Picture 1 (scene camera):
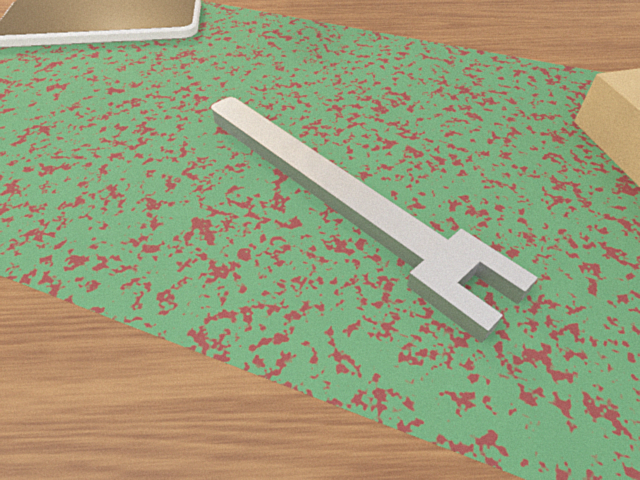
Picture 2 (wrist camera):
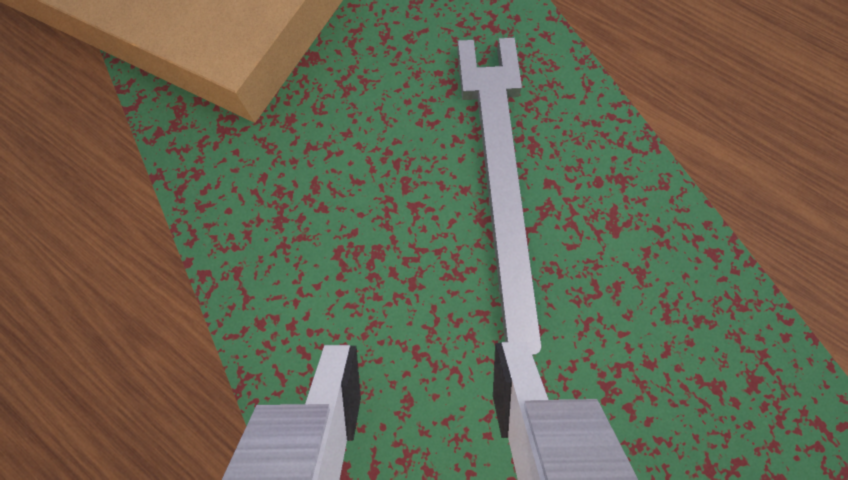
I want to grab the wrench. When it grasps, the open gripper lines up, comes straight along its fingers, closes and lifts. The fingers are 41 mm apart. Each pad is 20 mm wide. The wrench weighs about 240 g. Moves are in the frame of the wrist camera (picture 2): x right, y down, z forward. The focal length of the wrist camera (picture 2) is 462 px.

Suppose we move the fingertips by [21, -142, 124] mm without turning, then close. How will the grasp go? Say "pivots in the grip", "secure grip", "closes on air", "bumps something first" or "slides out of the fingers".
closes on air

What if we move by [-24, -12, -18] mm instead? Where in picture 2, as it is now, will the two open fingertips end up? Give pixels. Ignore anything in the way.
[260, 347] and [413, 344]
